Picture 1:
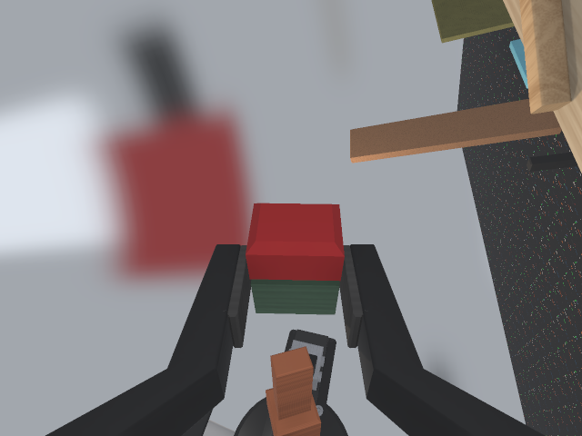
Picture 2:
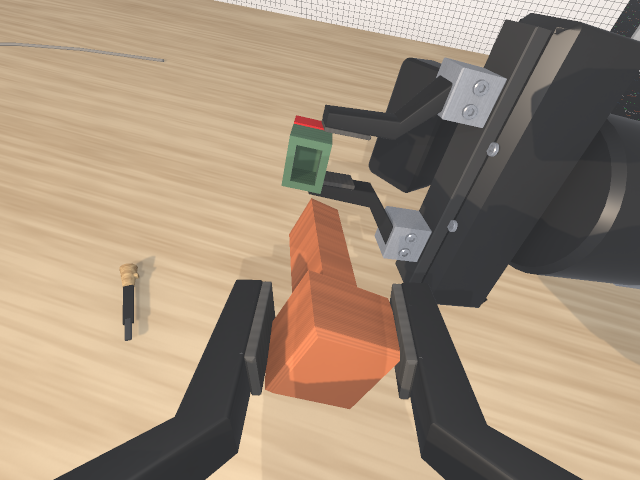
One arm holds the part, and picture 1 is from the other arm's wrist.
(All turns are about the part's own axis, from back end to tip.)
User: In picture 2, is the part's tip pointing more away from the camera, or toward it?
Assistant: away

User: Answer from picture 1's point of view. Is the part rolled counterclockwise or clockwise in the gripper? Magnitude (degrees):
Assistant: counterclockwise, 30 degrees
